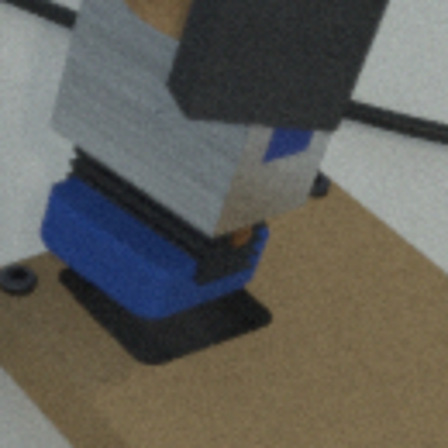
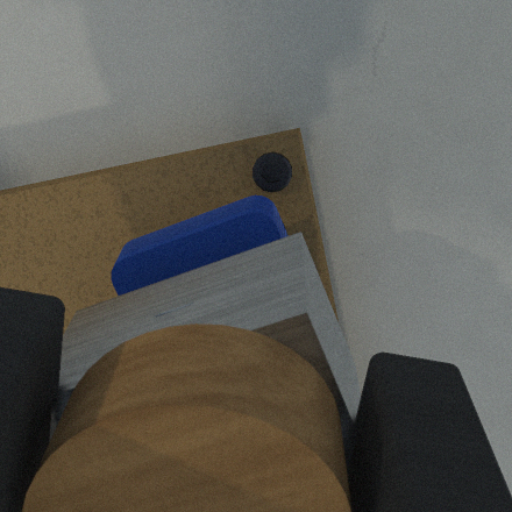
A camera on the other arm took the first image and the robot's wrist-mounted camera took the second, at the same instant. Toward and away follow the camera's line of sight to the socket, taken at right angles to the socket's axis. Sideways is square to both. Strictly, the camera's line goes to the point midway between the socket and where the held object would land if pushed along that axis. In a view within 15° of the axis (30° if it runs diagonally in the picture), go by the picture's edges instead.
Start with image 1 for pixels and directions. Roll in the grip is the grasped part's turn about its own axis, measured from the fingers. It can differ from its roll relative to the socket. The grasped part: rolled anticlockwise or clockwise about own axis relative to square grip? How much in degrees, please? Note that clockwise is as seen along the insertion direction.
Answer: 31 deg anticlockwise
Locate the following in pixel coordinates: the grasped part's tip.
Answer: (144, 261)
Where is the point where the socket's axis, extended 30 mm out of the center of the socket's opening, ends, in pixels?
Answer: (199, 143)
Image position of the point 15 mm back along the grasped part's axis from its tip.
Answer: (170, 181)
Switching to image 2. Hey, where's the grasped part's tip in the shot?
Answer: (222, 287)
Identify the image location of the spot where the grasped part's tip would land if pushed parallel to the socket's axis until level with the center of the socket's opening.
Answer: (227, 275)
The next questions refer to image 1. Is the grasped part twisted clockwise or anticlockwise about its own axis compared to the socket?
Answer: Anticlockwise
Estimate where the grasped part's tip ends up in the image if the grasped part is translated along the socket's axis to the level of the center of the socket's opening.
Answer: (136, 296)
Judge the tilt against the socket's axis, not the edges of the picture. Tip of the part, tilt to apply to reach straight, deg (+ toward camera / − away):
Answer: -7°
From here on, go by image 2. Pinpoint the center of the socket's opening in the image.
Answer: (220, 299)
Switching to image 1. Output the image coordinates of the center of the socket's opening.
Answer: (164, 296)
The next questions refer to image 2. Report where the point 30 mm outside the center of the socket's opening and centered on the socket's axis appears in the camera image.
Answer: (193, 362)
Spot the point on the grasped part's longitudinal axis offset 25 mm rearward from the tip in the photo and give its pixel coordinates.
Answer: (210, 362)
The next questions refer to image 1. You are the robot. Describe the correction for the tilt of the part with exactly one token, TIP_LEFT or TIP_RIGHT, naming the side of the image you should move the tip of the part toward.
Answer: TIP_RIGHT
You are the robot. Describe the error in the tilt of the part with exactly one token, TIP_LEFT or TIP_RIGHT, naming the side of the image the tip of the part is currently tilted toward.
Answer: TIP_LEFT
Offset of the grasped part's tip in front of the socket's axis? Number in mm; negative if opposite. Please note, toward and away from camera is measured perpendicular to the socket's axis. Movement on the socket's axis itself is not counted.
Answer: 1
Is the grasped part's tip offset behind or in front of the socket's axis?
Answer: In front
